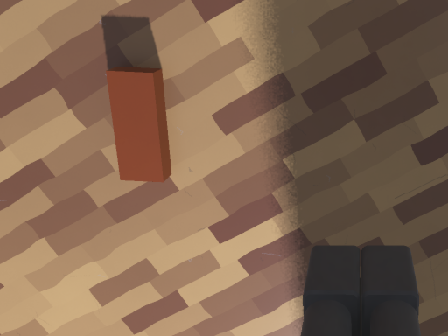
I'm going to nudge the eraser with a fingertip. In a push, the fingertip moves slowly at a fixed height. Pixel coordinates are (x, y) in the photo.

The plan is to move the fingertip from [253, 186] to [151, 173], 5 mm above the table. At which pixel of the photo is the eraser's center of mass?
[140, 125]

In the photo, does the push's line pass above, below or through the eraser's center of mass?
Below it

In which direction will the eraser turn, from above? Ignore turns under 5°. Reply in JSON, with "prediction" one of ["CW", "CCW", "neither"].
{"prediction": "CW"}
